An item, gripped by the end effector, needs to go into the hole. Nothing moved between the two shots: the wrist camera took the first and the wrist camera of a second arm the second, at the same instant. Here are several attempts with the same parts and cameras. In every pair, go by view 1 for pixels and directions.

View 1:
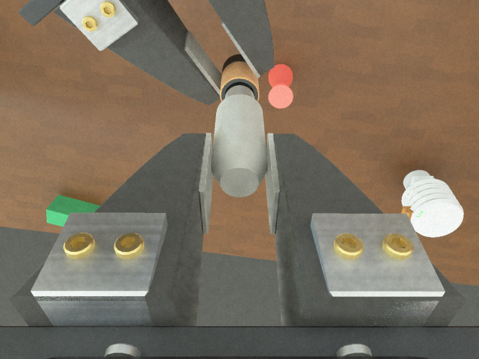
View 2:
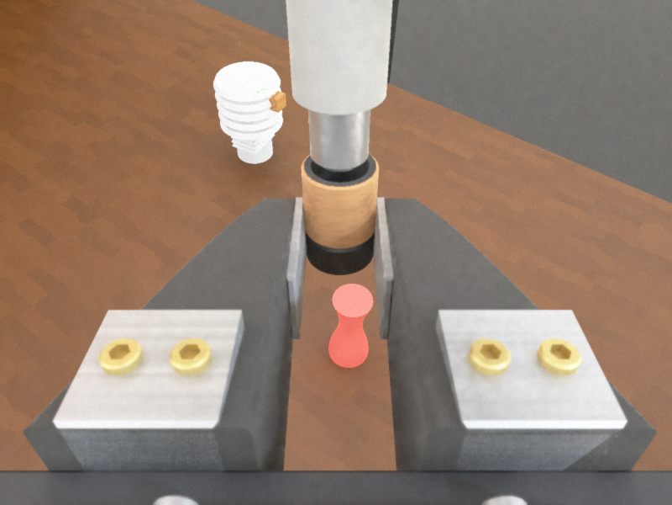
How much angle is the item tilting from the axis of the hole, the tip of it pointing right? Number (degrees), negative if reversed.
0.0

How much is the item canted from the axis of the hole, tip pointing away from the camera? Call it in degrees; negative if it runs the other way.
0.0
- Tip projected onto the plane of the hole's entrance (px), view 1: (239, 95)
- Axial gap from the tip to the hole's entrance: 1 mm

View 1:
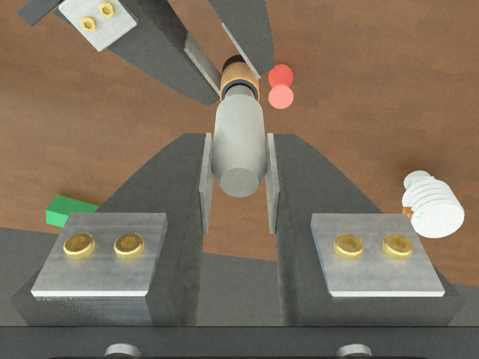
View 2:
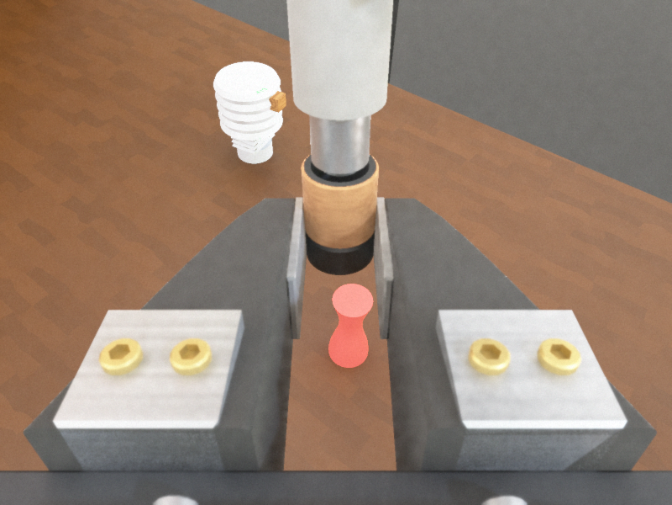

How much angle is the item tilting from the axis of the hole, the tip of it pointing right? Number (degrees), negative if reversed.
0.0

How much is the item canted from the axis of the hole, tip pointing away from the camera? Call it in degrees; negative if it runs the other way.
0.0
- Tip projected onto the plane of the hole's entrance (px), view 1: (239, 96)
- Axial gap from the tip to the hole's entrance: 0 mm

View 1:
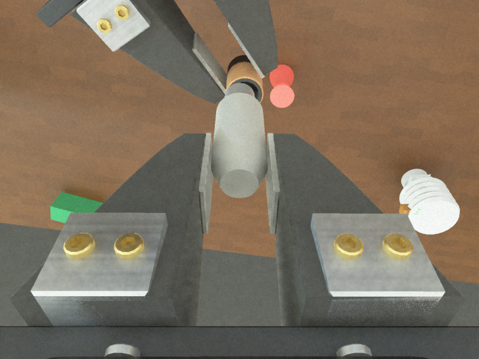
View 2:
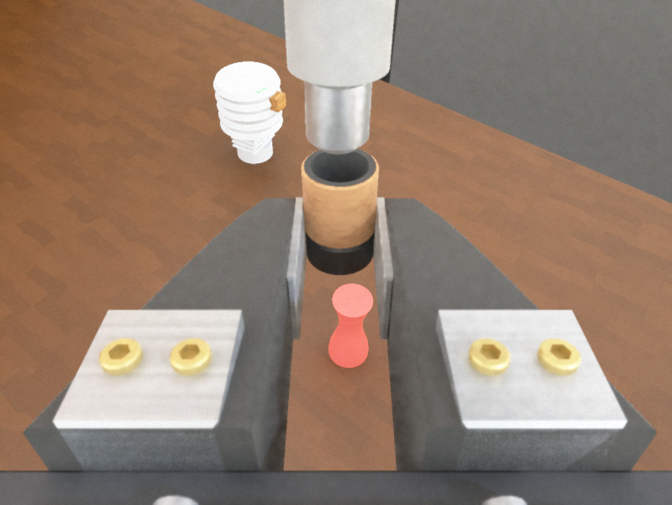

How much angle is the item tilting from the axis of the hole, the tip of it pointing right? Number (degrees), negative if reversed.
0.1

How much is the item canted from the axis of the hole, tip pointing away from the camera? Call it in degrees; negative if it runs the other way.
-1.7
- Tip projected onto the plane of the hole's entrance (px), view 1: (239, 85)
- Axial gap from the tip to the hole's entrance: 8 mm

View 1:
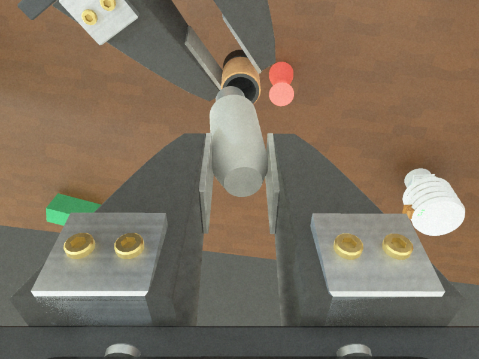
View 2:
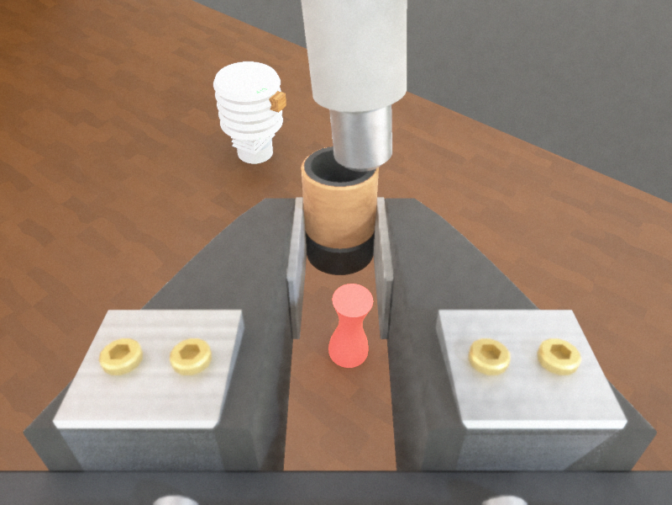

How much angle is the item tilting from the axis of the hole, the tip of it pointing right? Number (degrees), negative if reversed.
-5.3

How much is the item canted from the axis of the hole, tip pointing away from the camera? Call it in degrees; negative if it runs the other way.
0.7
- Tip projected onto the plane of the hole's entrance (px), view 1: (230, 96)
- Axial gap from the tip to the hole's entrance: 1 mm

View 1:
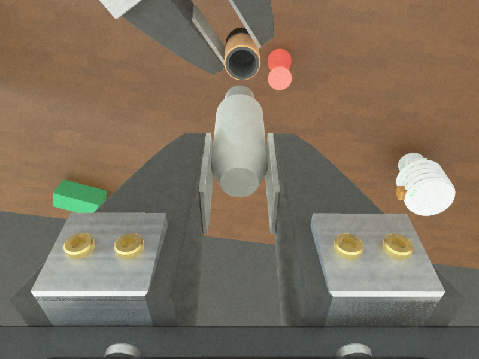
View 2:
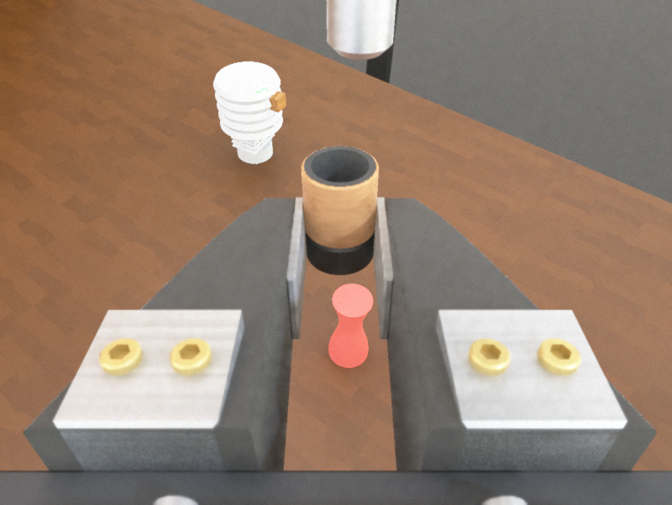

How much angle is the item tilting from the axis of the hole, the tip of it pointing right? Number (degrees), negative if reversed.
0.2

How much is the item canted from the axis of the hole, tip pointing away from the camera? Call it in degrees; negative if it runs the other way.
0.1
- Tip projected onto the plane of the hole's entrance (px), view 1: (239, 73)
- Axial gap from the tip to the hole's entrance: 21 mm

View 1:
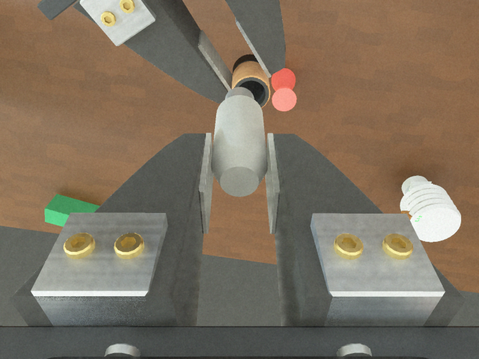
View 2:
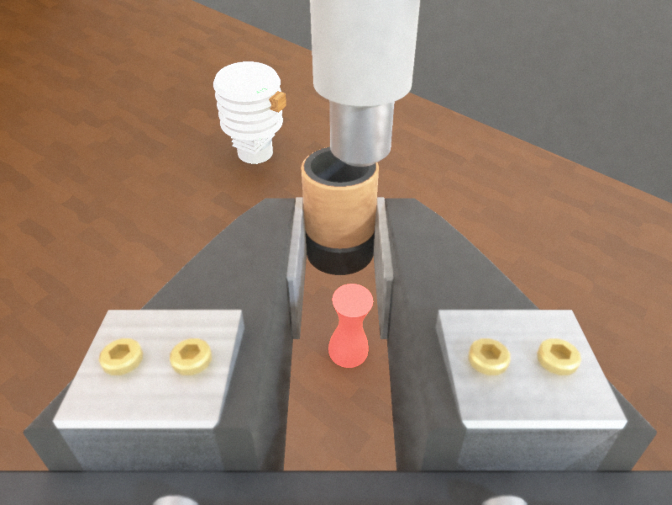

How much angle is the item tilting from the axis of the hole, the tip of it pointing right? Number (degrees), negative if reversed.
0.0

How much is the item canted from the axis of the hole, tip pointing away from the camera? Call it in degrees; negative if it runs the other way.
0.3
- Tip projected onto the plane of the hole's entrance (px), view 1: (239, 94)
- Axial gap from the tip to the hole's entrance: 4 mm
